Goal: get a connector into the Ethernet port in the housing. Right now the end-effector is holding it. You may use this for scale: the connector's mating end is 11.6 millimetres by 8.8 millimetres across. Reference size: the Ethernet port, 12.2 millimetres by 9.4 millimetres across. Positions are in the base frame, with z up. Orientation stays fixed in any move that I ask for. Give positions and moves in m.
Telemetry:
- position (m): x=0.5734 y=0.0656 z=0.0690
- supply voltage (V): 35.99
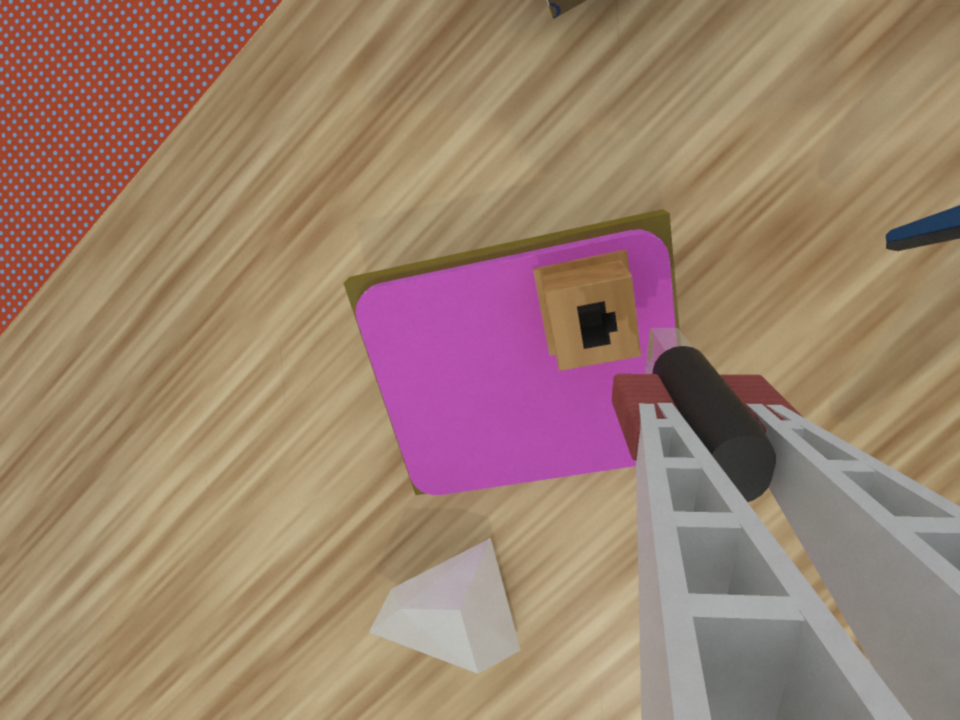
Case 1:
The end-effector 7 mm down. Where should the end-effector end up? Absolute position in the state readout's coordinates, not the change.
x=0.5734 y=0.0656 z=0.0620
